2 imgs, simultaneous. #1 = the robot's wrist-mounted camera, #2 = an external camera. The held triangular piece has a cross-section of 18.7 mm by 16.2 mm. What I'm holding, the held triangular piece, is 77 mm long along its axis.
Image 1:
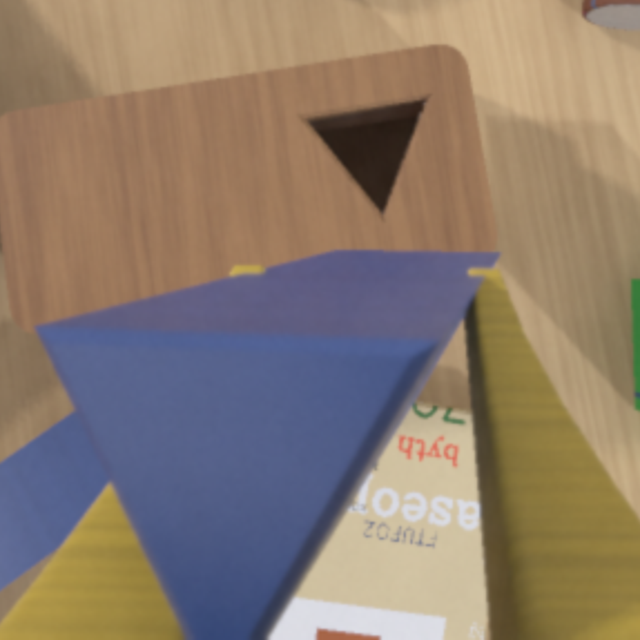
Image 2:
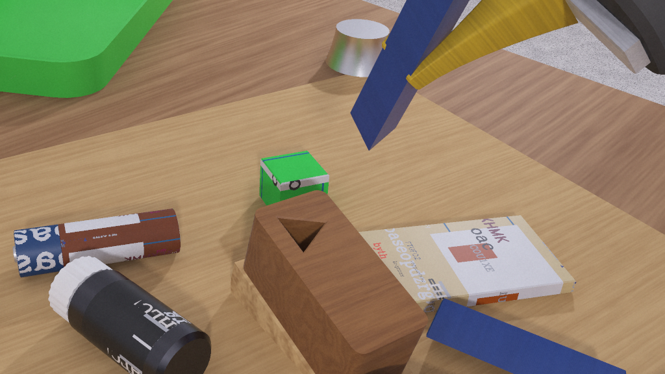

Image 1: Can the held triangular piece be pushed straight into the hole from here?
Not yet. Tilt the held triangular piece's back end 10 degrees to the right, pivoting on its tip. Roll it 10 degrees anticlockwise, as seen from its back end. Move the held triangular piece 4.8 mm to the left and 21.4 mm toward the top of the picture. Then slide it straight in.
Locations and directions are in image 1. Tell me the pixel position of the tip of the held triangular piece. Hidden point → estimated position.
(419, 298)
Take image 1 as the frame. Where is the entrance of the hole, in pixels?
(371, 143)
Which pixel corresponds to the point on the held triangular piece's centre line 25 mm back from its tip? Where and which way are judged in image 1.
(388, 323)
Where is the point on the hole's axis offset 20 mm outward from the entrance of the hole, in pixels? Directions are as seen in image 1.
(373, 131)
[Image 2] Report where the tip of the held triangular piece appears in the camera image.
(371, 131)
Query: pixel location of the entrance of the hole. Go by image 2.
(302, 229)
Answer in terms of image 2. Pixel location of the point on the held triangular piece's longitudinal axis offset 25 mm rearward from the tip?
(395, 86)
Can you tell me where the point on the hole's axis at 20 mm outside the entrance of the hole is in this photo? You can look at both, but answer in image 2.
(312, 194)
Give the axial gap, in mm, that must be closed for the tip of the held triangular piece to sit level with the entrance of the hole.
44.7 mm
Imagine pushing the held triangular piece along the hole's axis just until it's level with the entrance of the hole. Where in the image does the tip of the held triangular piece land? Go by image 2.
(344, 212)
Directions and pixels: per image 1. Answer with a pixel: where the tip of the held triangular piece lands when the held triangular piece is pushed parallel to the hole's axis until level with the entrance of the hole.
(403, 281)
